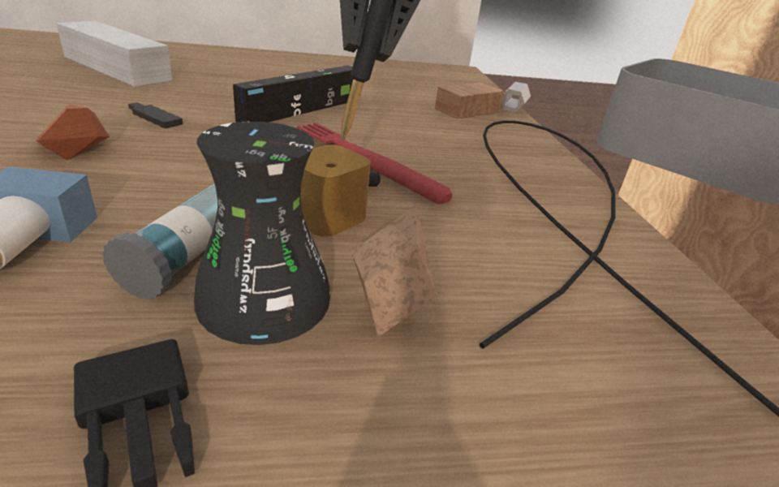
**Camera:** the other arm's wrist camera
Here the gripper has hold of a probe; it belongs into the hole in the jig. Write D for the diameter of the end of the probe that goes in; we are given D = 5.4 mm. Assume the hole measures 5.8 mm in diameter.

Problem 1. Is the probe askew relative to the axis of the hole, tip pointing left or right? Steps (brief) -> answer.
Tip at (342, 140)
50 mm back along its center line: (370, 41)
If it were straight, that would be at (347, 37)
The difference has a component of 23.1 px right
At about 2.16 px/mm, that's 23.1 / 2.16 = 10.7 mm
Its tail end leans asin(10.7 / 50) = 12° that way, so its tip points left
Answer: Left
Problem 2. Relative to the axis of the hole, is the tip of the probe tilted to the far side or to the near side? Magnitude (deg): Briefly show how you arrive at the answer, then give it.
If it were straight, the probe would be seen about 69° from end-on
It's seen about 71° from end-on
Its tail end leans 71 - 69 = 2° to the far side, so its tip points to the near side
Answer: 2° to the near side
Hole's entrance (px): (330, 164)
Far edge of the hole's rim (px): (330, 162)
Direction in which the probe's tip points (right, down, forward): [-0.31, 0.82, 0.47]
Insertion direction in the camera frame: [-0.10, 0.84, 0.53]
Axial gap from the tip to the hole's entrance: 15.0 mm
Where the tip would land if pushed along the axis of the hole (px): (340, 166)
